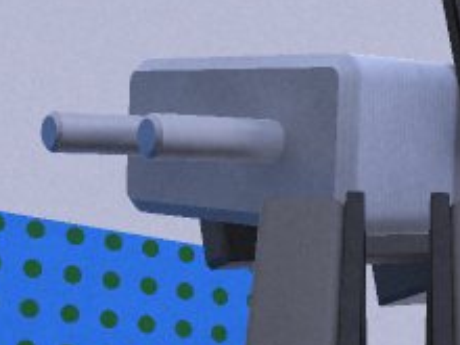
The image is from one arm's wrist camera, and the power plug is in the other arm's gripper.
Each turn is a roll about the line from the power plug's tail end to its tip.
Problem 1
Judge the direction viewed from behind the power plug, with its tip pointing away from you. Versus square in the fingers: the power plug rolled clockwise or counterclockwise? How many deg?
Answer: counterclockwise, 19°
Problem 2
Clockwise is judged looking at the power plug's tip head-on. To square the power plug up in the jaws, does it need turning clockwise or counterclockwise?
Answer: counterclockwise
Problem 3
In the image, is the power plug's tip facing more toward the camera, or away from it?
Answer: toward
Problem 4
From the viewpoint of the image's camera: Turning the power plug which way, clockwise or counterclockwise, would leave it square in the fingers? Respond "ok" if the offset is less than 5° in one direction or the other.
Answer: counterclockwise
